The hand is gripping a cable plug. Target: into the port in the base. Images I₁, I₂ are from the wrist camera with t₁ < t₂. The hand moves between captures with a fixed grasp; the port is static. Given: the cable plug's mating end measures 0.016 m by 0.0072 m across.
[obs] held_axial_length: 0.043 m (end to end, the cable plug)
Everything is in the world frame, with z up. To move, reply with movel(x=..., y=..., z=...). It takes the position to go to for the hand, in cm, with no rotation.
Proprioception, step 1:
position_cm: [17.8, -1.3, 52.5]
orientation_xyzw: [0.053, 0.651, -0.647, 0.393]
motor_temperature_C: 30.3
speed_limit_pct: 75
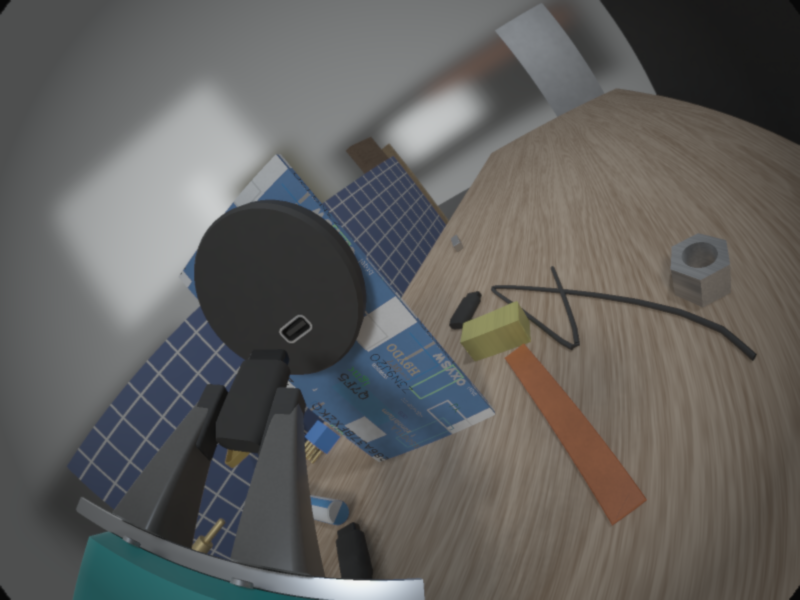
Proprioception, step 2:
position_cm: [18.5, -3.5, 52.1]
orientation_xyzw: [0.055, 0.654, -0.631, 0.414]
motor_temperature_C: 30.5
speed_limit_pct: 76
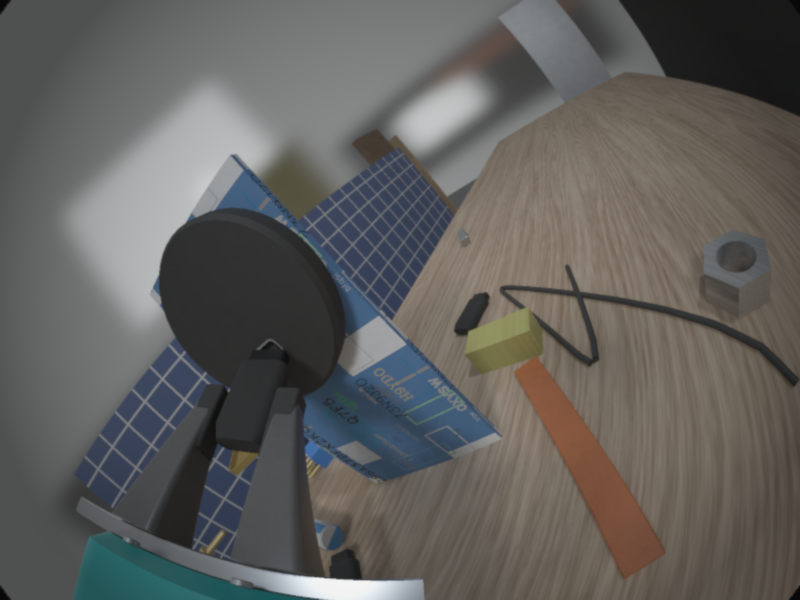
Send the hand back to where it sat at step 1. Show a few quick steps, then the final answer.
Now at [18.5, -3.5, 52.1]
Move by [-0.7, 2.2, 0.4]
x: 18.5 - 0.7 = 17.8
y: -3.5 + 2.2 = -1.3
z: 52.1 + 0.4 = 52.5
Answer: movel(x=17.8, y=-1.3, z=52.5)
